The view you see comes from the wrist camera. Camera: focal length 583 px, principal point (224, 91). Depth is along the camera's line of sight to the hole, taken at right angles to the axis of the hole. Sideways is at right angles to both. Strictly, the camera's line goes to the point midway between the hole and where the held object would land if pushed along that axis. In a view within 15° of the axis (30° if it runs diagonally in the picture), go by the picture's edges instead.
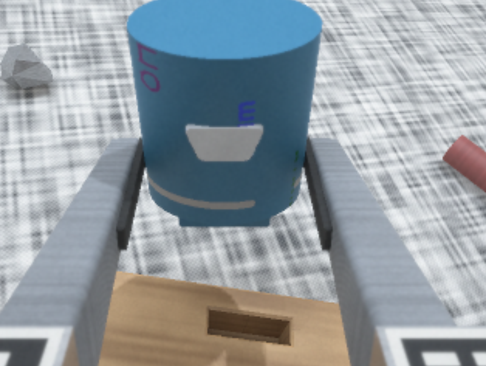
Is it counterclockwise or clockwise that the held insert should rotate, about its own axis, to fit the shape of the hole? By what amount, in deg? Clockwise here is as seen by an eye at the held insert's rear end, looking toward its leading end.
clockwise, 2.6 degrees
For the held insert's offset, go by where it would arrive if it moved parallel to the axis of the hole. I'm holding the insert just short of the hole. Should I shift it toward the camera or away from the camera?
I should shift it toward the camera.
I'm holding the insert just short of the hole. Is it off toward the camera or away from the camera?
It's off away from the camera.
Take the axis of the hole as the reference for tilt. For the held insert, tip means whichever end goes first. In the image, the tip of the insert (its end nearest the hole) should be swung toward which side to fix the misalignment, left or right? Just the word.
left
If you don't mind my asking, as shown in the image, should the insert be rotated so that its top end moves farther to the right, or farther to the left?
Its top end should move 11.5° farther to the right.
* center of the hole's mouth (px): (250, 326)
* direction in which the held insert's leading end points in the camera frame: [0.00, 0.74, 0.67]
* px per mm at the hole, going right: 3.7
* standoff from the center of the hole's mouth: 27.8 mm
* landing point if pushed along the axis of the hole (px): (205, 269)
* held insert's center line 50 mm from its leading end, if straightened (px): (274, 79)
